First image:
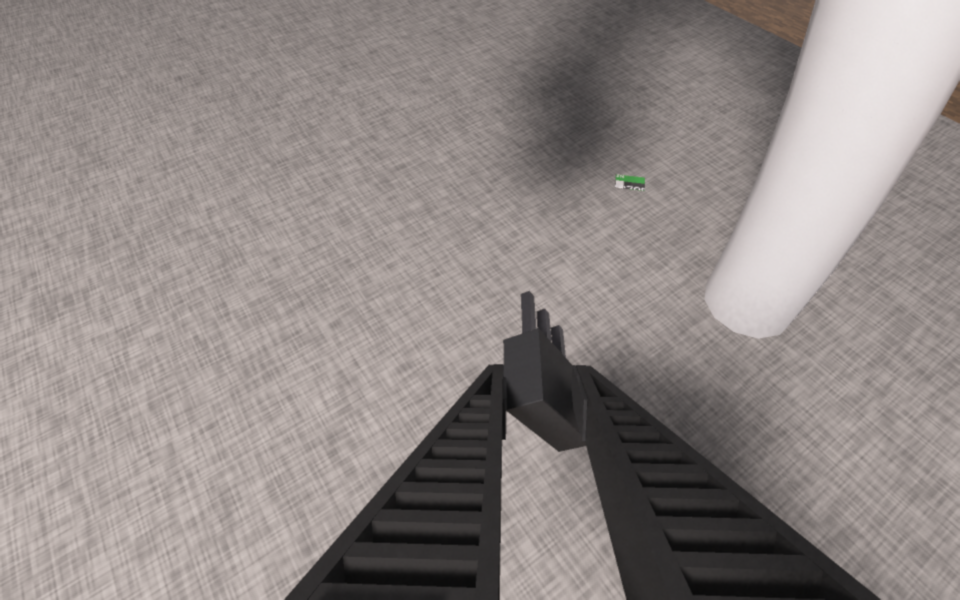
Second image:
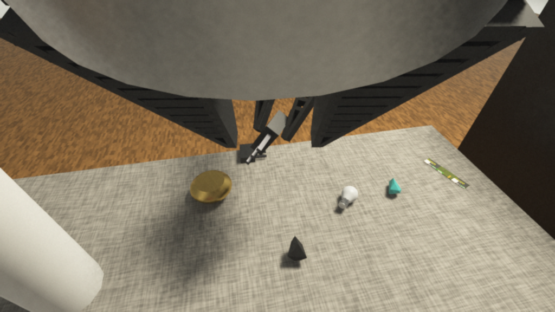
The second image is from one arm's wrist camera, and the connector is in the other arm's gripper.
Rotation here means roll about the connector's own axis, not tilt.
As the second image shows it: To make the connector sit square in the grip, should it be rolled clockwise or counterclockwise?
Counterclockwise
